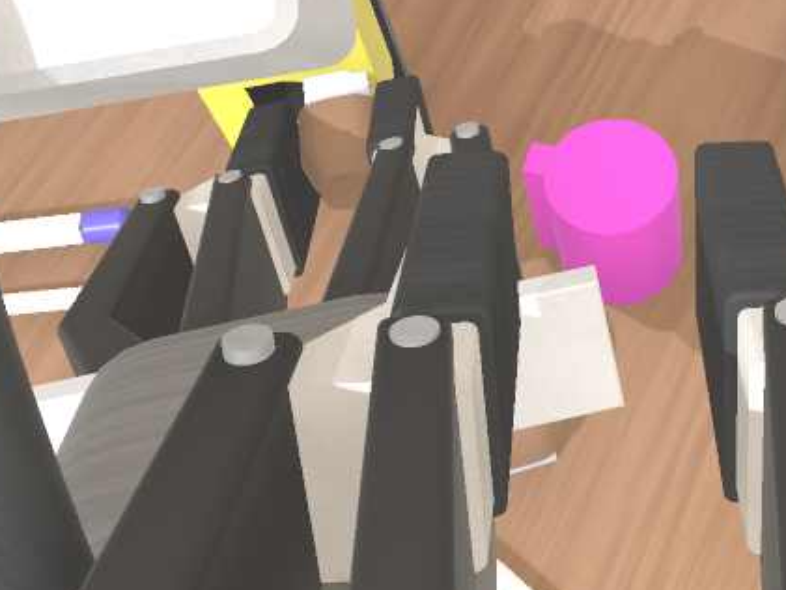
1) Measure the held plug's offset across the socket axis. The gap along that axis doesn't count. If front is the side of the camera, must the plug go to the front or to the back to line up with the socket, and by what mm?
To the back, 3 mm.
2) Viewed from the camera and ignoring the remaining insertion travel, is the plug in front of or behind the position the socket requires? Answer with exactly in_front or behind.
in_front
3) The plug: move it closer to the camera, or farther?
Farther
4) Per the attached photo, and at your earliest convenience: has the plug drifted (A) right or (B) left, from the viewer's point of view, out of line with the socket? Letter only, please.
A
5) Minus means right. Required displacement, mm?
13 mm
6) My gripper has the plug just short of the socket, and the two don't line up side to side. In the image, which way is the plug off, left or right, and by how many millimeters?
Right, 13 mm
